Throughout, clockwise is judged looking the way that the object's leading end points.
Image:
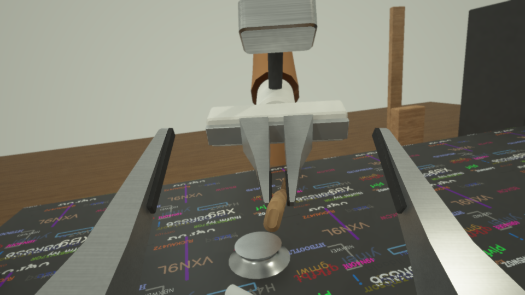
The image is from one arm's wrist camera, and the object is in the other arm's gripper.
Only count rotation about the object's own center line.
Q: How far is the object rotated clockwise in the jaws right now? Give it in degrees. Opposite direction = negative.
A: -17
